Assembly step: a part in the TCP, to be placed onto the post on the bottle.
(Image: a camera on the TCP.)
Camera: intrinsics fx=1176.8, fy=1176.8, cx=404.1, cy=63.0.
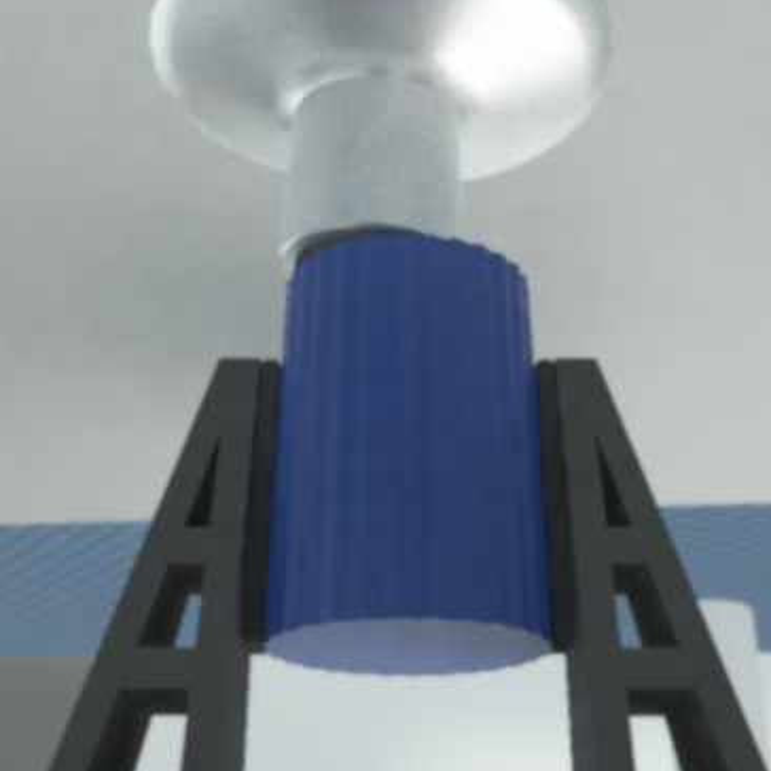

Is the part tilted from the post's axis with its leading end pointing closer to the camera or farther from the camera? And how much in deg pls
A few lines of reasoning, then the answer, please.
If it were straight, the part would be seen about 65° from end-on
It's seen about 64° from end-on
Its back end leans 65 - 64 = 1° closer to the camera, so its leading end points farther from the camera
Final answer: 1 degree farther
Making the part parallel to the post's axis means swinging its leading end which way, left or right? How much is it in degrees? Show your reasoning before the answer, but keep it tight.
Leading end at [407, 291]
20 mm back along its center line: [407, 518]
If it were straight, that would be at [399, 518]
The difference has a component of 8.0 px right
At about 12.33 px/mm, that's 8.0 / 12.33 = 0.6 mm
Its back end leans asin(0.6 / 20) = 2° that way, so its leading end points left
Final answer: 2 degrees right
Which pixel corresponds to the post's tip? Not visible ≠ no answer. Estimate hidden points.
[368, 268]
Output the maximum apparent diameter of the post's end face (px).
181
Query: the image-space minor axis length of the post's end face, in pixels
81
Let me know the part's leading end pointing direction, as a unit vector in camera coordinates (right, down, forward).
[0.00, -0.80, 0.60]
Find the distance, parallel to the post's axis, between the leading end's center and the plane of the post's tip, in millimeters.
2.0 mm
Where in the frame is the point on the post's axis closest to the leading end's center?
[367, 289]
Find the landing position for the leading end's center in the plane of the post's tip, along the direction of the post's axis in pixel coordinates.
[408, 271]
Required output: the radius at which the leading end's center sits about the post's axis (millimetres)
3.7
